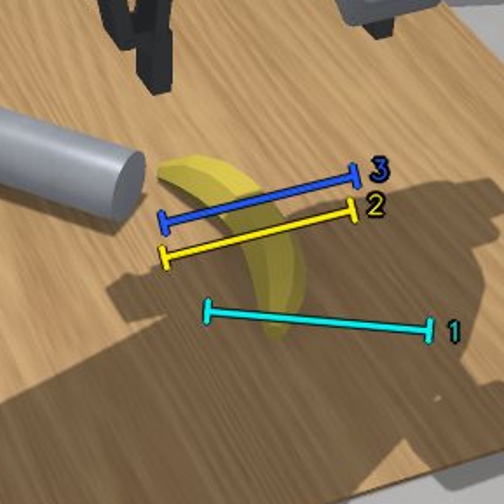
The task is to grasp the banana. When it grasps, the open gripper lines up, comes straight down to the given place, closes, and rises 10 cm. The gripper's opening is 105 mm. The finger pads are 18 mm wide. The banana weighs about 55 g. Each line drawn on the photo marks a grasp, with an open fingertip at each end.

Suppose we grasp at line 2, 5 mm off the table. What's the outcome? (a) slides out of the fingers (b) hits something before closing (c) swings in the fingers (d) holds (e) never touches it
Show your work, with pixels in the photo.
Open fingertips: (164, 257) and (352, 210)
Way in: clear.
The fingers overlap it by 20 mm from their tips.
Width at the pads: 29 mm
Once gripped, the pads press on it head-on.
Weight: about 55 g
Center of mass: (247, 227), 5 mm horizontally from the middle of where it's gripped
The pads can hold that.
Answer: d
